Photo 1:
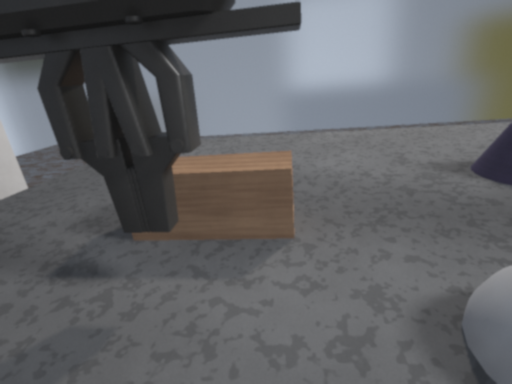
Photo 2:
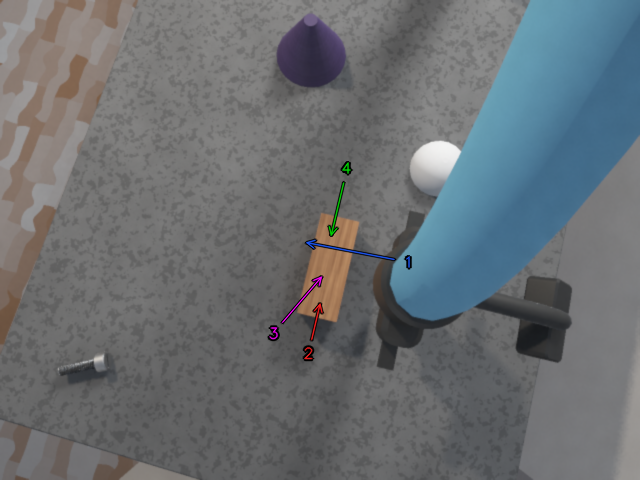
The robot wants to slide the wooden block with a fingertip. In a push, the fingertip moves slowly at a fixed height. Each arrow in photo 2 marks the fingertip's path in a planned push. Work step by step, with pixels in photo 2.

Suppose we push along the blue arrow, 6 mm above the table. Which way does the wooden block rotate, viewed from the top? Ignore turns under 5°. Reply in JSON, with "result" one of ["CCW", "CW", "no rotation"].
Center of mass: (328, 268)
Path: (394, 259) to (306, 242)
Looking along the push, its line passes 24 mm right of the center of mass.
Pushing on the right turns it counterclockwise.
Answer: {"result": "CCW"}
